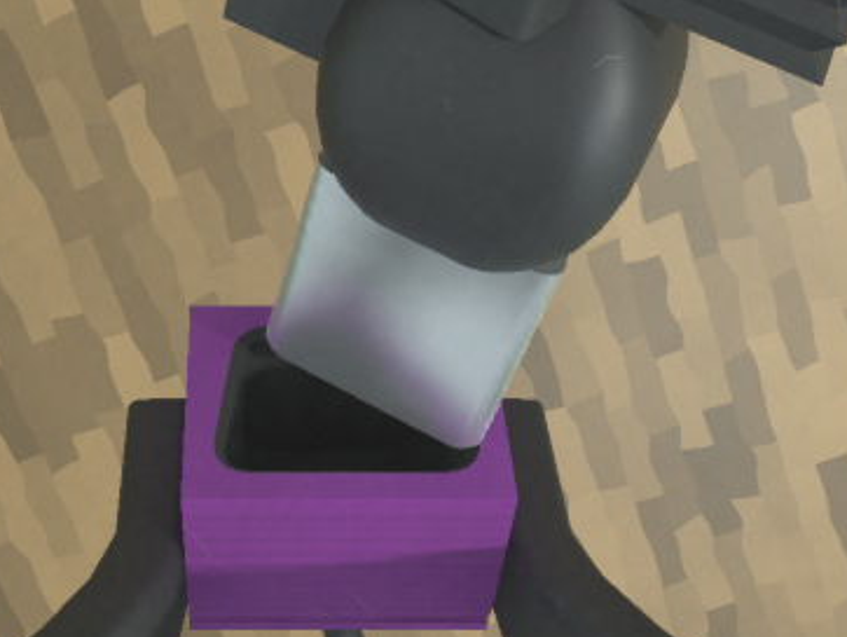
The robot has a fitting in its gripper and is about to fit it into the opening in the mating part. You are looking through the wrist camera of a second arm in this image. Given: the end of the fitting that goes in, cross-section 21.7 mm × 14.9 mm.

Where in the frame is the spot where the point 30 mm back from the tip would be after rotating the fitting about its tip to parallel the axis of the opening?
x=420, y=108
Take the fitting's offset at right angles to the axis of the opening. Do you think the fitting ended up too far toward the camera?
No
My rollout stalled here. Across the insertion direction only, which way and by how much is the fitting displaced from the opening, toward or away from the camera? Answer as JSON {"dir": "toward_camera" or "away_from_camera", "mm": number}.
{"dir": "away_from_camera", "mm": 3.8}
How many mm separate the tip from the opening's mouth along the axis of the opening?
2.2 mm
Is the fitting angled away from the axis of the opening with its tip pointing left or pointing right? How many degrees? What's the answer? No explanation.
Left, 11°
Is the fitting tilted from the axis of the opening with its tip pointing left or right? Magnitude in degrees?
Left, 11°
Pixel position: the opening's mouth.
x=343, y=395
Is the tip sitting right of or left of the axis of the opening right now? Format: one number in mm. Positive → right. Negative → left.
+4.3
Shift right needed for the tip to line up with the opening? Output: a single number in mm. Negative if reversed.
-4.3
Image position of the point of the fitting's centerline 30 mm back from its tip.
x=491, y=101
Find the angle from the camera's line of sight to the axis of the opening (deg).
38°
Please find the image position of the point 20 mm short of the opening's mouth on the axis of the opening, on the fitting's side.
x=354, y=246
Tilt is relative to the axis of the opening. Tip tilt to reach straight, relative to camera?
4° away from the camera.
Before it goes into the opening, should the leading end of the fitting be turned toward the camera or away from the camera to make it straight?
away
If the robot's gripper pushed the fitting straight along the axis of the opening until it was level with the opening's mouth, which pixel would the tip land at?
x=391, y=368
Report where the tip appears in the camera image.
x=393, y=354
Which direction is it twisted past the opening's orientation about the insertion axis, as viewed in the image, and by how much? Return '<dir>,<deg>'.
clockwise,28
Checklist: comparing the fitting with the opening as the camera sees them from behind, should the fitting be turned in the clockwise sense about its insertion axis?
No
